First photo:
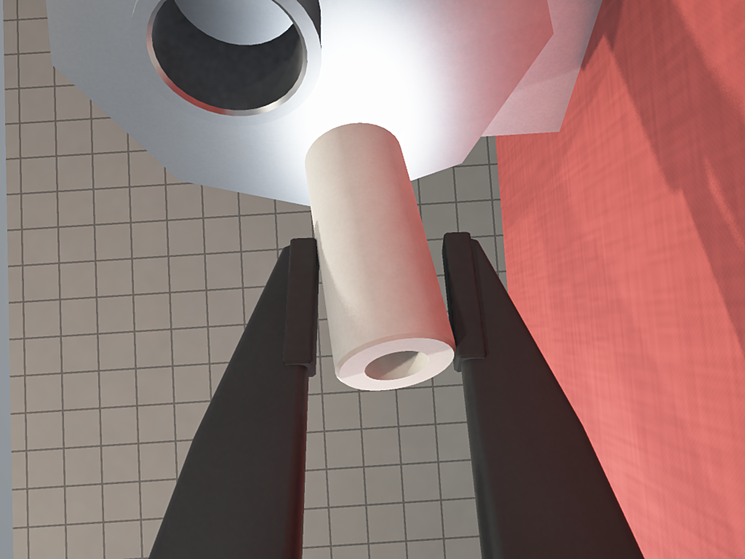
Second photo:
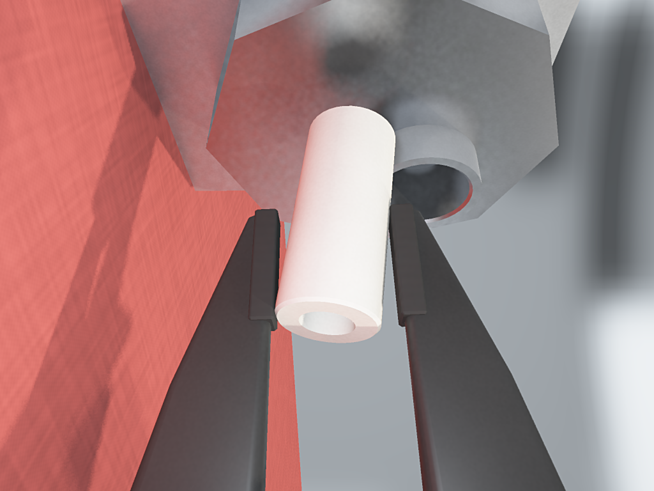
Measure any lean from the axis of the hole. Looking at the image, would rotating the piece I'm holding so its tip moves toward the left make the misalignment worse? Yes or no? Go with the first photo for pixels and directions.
Yes
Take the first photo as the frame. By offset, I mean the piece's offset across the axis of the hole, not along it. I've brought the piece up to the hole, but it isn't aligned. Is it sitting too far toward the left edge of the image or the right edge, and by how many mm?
The right edge, 26.5 mm
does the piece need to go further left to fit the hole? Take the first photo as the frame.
yes
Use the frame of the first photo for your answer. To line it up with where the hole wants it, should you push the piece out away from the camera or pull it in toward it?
Pull in
